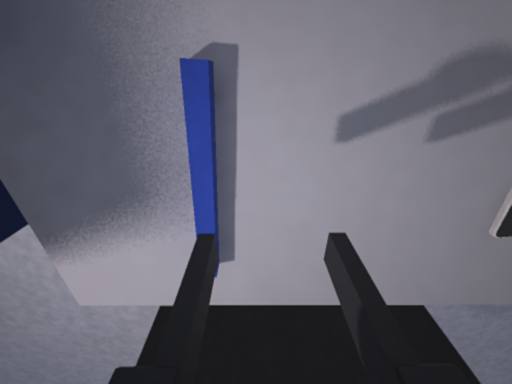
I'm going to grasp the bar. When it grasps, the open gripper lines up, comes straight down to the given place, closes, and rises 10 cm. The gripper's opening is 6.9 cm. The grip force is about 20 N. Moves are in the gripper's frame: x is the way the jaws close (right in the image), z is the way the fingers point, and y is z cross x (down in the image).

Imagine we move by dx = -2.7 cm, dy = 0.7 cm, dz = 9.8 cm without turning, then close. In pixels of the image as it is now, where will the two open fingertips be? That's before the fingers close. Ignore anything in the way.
(205, 186) and (271, 185)

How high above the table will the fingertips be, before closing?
1.1 cm

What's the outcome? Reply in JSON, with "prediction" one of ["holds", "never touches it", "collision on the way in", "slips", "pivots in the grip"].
{"prediction": "collision on the way in"}

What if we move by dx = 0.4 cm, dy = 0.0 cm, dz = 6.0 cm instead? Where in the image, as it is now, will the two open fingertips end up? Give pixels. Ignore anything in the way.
(231, 198) and (310, 198)
